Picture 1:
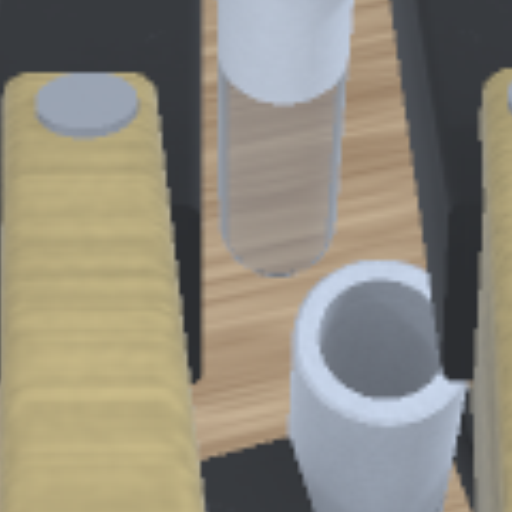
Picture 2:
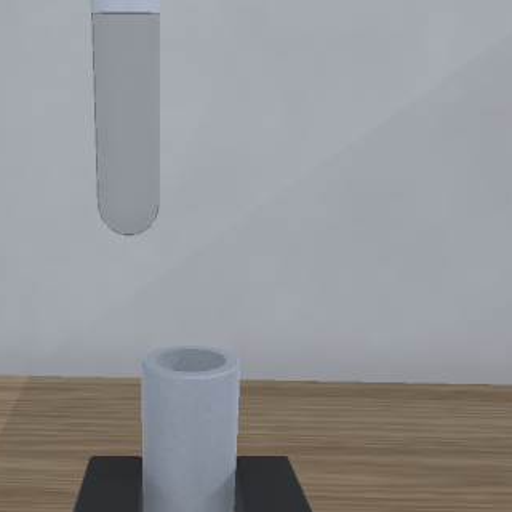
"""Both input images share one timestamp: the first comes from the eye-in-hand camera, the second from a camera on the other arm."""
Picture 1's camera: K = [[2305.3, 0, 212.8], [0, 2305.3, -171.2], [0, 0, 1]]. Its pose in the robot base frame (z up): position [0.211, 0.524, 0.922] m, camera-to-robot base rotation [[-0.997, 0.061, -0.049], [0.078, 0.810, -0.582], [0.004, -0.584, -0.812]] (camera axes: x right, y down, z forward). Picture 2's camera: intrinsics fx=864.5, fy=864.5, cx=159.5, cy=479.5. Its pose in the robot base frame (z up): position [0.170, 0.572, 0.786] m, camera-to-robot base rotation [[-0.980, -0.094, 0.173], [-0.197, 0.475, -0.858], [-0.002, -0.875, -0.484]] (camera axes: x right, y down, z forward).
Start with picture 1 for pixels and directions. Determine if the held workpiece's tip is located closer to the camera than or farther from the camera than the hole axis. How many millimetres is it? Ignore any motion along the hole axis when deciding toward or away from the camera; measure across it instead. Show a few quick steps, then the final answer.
Picture 1: tip at (276, 245), hole at (383, 338)
Picture 2: tip at (129, 234), hole at (190, 360)
Let g be the gap along the axis, d the offset away from picture 1's camera, and s the offset to the right in picture 1
s ≈ -9.3 mm
In picture 1 it looks 6.0 mm out along the axis: 0.44 g + 0.9 d + 0.05 s = 6.0
In picture 2 it looks 18.2 mm out along the axis: 0.95 g + 0.3 d - 0.11 s = 18.2
Solving: g = 18.7 mm, d = -2.0 mm
Answer: Closer, 2.0 mm

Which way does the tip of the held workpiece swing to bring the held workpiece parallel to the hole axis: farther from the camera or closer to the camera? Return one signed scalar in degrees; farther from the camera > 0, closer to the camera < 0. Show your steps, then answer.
Tip at (276, 245)
30 mm back along its center line: (283, 37)
If it were straight, that would be at (283, 37)
The difference has a component of 0.0 px farther from the camera
At about 12.36 px/mm, that's 0.0 / 12.36 = 0.0 mm
Its rear end leans asin(0.0 / 30) = 0° that way
Answer: 0

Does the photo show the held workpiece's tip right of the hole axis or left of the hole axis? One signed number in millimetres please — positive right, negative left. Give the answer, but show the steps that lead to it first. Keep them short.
Tip at (276, 245), hole at (383, 338)
Gap along the axis ≈ 18.8 mm
Pushed straight in, it lands at (272, 350)
Its miss has a component of 109.2 px left
Scale that way ≈ 11.78 px/mm
Offset = 109.2 / 11.78 = 9.3 mm
Answer: -9.3

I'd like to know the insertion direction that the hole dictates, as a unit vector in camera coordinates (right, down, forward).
[0.01, 0.62, 0.79]

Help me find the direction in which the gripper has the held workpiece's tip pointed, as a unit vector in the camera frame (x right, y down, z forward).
[0.01, 0.62, 0.79]

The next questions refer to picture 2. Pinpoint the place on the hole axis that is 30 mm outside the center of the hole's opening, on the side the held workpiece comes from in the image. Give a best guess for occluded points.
(194, 154)

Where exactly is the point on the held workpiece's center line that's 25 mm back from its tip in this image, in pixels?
(125, 44)

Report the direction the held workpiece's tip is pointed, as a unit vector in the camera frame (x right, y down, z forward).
[0.00, 0.89, 0.45]

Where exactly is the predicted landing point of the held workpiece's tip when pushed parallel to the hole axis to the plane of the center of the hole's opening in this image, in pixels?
(130, 356)

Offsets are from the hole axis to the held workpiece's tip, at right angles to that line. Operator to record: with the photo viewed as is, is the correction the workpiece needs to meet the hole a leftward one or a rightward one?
Rightward

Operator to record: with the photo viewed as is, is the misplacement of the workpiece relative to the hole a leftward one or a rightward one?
Leftward
